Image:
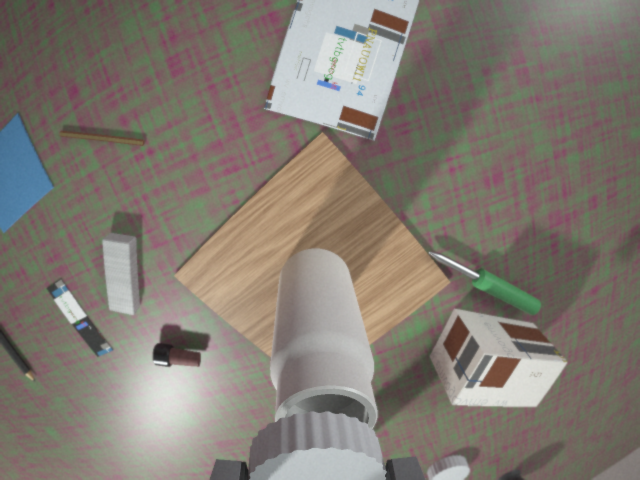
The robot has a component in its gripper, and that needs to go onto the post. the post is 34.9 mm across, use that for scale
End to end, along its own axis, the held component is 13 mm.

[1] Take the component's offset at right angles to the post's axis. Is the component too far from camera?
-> Yes

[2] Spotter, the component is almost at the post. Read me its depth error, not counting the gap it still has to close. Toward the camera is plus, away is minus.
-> -2.4 mm

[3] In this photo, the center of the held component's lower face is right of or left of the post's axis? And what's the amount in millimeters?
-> 4.6 mm left

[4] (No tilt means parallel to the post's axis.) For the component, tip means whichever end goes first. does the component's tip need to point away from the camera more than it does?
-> no

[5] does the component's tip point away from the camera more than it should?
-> yes

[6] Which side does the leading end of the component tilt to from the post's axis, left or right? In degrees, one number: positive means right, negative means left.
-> -1

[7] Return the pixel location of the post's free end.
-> (326, 422)

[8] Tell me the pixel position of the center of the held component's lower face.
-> (314, 453)

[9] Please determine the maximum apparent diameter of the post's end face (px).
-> 99

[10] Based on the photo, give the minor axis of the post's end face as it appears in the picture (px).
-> 61

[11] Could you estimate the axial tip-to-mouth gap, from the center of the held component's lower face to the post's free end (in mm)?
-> 11.1

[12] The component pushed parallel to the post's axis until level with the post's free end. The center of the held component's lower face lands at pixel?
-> (313, 427)
